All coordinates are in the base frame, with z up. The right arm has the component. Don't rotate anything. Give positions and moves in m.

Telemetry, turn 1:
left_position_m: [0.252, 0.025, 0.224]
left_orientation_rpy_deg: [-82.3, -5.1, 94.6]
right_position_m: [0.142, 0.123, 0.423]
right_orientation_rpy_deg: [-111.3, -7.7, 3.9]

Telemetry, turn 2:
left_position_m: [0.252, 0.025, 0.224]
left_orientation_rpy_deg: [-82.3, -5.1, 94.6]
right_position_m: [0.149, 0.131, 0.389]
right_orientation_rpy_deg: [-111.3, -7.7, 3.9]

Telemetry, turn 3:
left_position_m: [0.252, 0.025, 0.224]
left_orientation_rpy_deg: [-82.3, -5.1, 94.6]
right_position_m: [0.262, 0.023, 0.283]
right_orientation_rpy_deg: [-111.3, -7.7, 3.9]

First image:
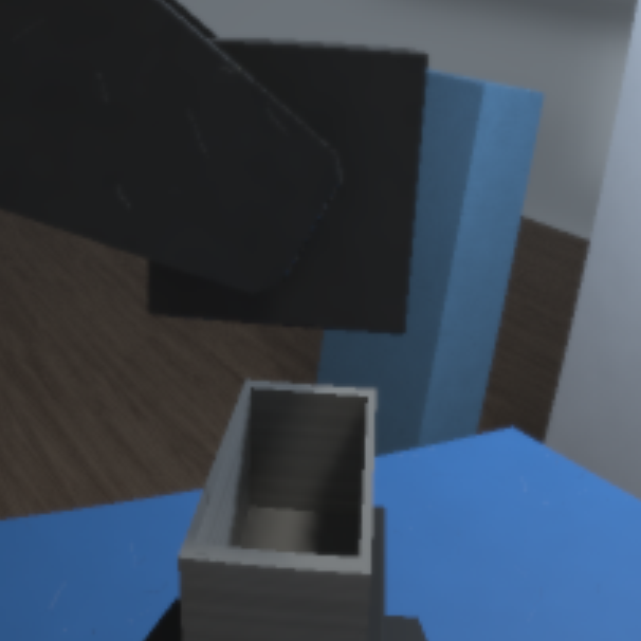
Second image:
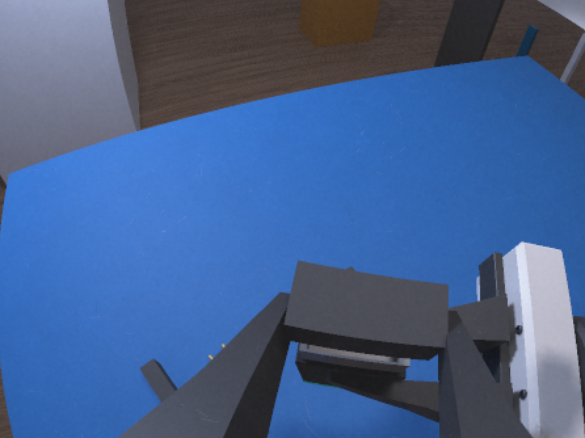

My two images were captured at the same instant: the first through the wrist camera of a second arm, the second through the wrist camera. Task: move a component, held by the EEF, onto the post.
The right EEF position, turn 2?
[0.149, 0.131, 0.389]
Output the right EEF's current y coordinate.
0.023 m
